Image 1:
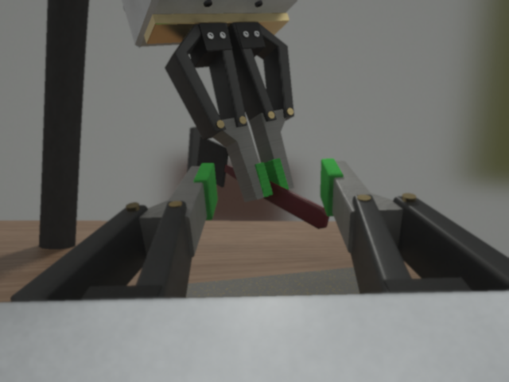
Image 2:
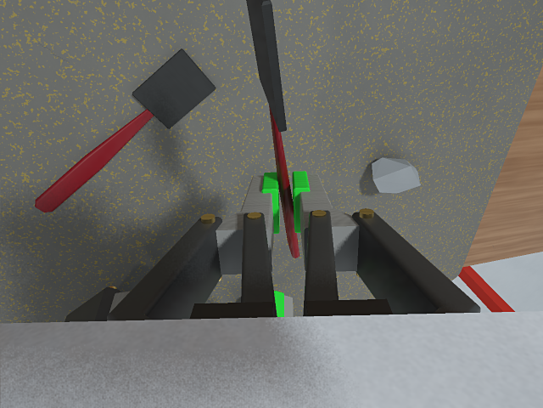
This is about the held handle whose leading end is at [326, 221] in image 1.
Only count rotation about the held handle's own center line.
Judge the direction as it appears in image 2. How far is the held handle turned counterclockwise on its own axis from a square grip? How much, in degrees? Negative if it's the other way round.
13

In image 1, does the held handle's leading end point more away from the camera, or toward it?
toward
